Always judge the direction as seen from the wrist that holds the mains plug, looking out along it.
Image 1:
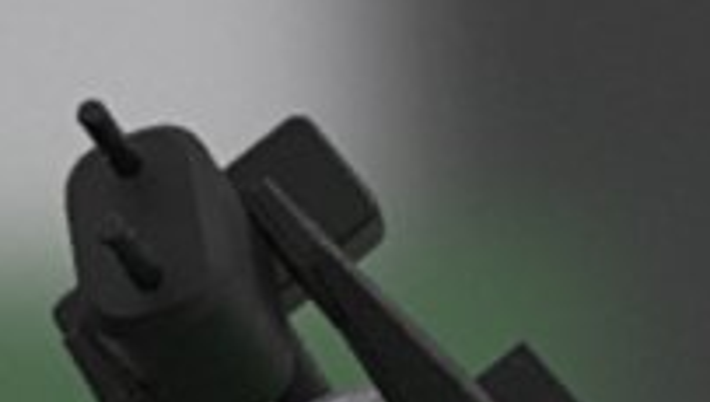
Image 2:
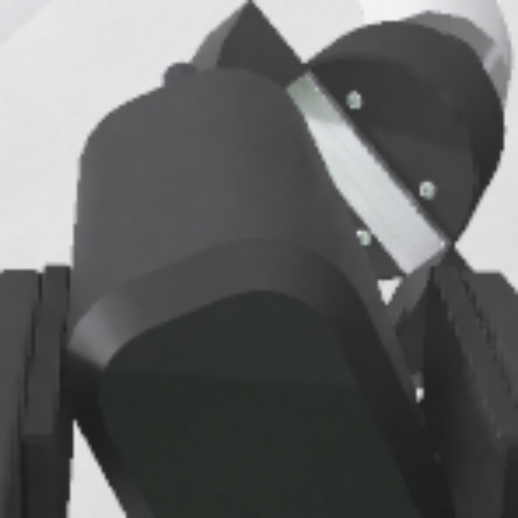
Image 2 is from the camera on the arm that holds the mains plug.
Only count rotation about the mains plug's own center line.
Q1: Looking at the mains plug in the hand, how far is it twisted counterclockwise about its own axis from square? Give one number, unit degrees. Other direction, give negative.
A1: 25
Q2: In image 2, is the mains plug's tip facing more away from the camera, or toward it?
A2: away
